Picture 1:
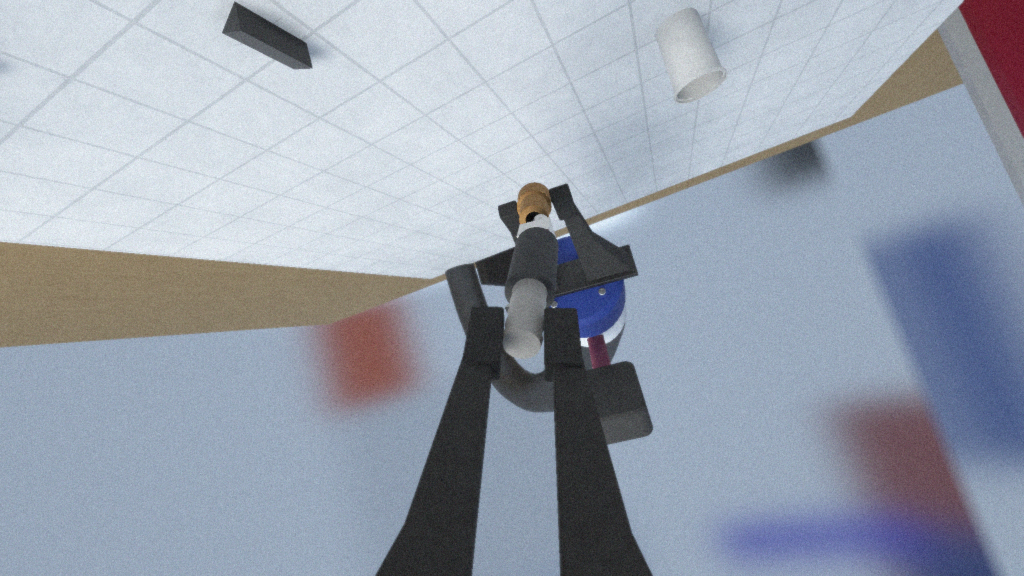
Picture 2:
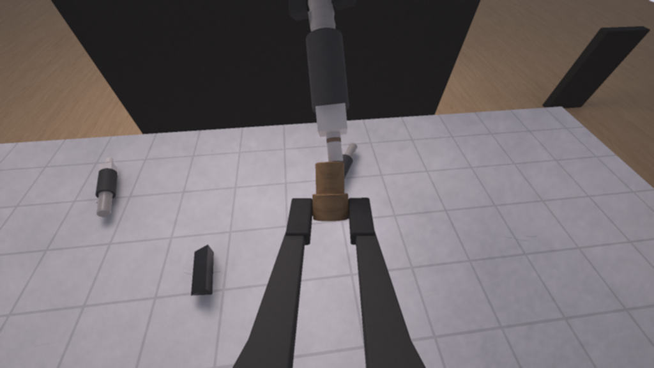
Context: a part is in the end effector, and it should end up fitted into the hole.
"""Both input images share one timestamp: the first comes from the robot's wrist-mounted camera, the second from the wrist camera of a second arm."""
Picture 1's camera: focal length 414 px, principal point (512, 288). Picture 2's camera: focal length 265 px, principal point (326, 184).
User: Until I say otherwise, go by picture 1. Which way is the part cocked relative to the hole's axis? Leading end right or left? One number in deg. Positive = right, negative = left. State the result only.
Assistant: 4
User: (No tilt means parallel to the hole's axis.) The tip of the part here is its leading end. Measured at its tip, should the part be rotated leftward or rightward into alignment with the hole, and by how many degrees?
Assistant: Leftward, 4°
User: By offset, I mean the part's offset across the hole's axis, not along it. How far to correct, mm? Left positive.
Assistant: 2.9 mm
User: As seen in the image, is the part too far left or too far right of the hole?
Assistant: Too far right
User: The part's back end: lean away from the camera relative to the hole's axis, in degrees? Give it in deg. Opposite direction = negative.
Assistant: 0
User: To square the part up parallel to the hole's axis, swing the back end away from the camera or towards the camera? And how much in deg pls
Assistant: 0°
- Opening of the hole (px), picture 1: (534, 219)
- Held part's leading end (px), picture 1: (541, 220)
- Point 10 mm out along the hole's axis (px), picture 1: (533, 230)
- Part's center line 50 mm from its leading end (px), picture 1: (530, 287)
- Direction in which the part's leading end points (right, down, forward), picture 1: [0.12, -0.55, 0.82]
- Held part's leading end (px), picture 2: (335, 161)
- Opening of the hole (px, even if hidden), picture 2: (329, 162)
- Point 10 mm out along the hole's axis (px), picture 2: (329, 139)
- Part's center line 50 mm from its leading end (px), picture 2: (324, 45)
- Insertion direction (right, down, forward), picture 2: [0.02, 1.00, -0.01]
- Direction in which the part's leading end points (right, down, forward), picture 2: [0.09, 1.00, -0.02]
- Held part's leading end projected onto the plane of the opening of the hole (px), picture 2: (335, 162)
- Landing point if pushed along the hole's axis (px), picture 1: (541, 220)
